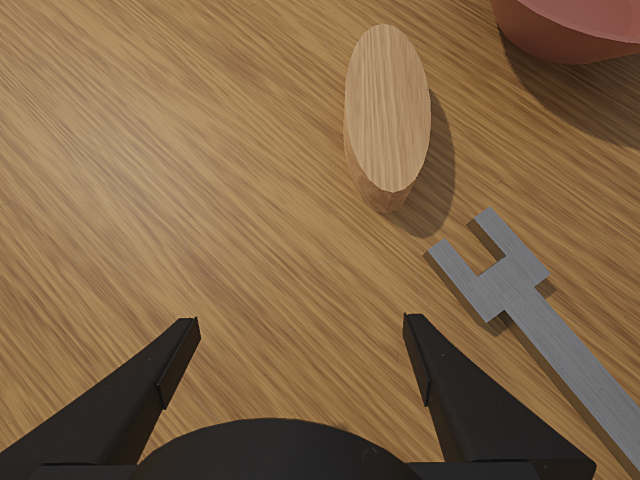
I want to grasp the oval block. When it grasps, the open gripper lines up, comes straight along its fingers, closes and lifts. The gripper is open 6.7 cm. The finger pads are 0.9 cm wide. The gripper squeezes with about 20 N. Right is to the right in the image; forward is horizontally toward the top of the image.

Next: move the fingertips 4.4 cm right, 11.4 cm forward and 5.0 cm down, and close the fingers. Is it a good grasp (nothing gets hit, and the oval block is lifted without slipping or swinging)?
Yes

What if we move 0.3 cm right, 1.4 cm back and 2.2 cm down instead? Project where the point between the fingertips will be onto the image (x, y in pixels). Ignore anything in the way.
[311, 368]

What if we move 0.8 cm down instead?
[302, 327]

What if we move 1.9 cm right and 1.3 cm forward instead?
[356, 286]

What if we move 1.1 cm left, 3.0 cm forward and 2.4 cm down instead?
[278, 256]

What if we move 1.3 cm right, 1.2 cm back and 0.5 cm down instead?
[340, 363]

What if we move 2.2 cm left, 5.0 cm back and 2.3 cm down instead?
[239, 476]

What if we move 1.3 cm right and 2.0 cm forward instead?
[339, 264]

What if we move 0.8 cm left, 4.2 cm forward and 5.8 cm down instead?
[295, 250]
